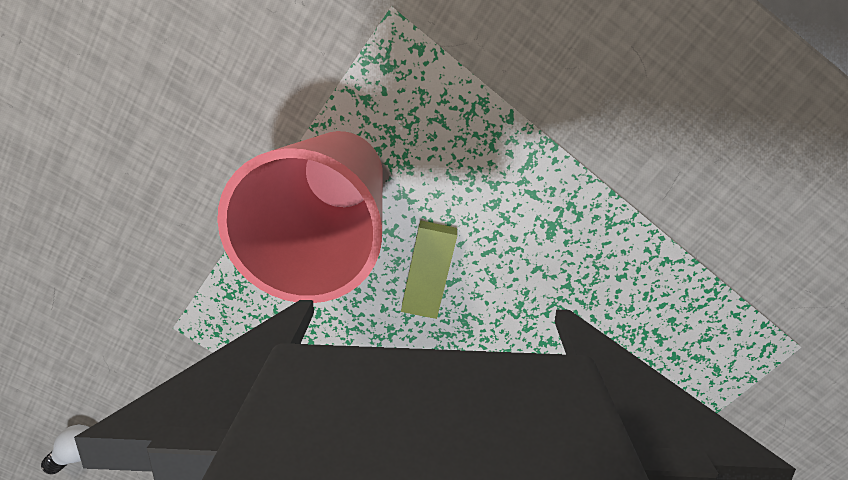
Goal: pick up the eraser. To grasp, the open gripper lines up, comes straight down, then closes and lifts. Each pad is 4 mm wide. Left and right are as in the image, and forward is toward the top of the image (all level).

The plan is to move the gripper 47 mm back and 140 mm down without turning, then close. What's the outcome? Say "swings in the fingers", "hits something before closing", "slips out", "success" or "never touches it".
success

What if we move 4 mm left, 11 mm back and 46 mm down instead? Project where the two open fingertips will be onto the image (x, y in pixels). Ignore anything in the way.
[335, 269] and [516, 275]

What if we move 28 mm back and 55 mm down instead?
[351, 299] and [520, 306]
